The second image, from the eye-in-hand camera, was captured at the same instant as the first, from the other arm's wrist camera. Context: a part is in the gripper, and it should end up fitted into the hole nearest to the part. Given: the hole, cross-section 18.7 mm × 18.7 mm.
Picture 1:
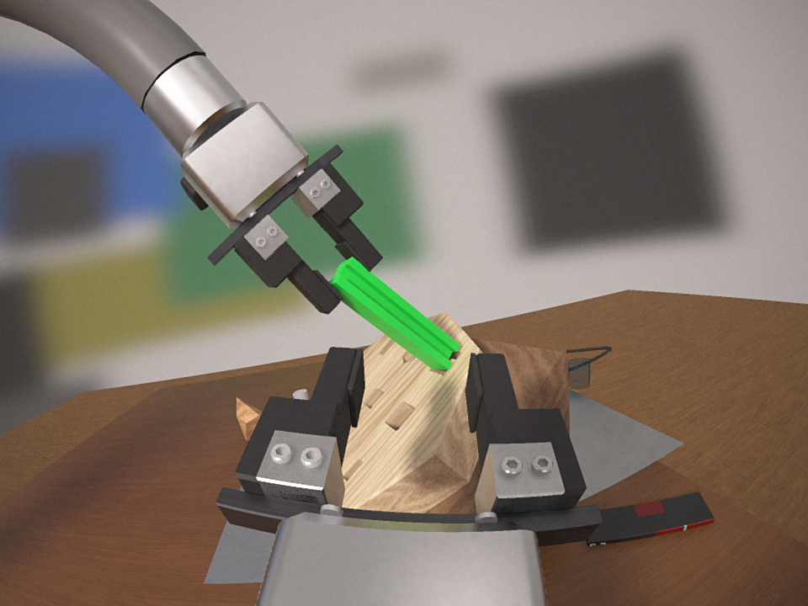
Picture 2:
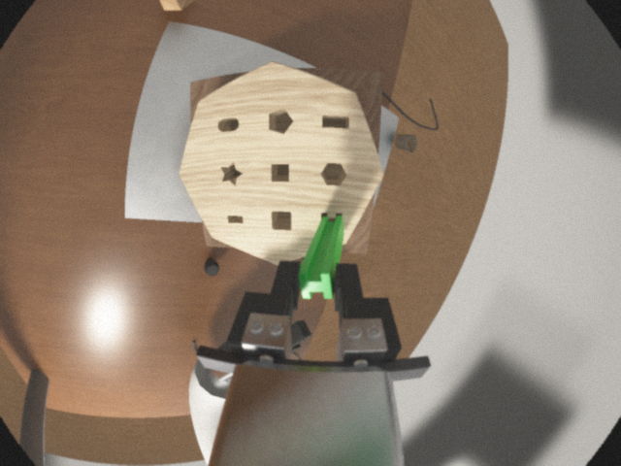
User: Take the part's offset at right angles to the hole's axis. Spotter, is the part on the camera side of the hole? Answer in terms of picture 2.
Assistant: No

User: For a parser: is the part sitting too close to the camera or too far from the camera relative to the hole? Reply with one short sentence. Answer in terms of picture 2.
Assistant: It is too far from the camera.

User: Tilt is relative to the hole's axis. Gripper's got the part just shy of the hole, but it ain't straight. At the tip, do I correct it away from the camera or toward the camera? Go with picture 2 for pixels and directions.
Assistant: Toward

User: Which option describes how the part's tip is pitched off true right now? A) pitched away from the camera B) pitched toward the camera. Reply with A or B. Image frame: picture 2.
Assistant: A

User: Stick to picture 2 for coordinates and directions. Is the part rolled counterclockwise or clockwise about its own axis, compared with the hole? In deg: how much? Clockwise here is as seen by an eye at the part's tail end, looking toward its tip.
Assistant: counterclockwise, 10°

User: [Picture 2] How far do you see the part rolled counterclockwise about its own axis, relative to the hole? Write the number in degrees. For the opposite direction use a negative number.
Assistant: 10

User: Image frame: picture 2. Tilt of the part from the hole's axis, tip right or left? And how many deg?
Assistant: right, 9°

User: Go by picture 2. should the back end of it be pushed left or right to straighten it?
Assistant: right

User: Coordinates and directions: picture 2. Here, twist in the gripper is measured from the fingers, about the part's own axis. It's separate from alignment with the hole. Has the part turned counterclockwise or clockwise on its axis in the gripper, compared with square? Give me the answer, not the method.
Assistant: counterclockwise

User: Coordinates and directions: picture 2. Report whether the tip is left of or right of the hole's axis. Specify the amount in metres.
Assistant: right, 0.0020 m

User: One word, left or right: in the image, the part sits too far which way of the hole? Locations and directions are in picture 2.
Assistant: right
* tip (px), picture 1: [446, 357]
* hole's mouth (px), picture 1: [444, 361]
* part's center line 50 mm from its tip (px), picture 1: [390, 314]
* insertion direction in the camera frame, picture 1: [0.63, 0.70, 0.33]
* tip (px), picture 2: [333, 225]
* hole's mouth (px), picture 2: [331, 222]
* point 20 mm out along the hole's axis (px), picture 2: [331, 232]
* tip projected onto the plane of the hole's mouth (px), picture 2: [333, 224]
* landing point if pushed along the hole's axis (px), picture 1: [447, 359]

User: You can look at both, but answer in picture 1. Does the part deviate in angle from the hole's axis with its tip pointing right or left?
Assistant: right

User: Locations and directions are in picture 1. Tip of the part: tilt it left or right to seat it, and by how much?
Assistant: Left by 8°

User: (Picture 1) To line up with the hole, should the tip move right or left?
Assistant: left

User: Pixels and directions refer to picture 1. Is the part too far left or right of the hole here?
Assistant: right
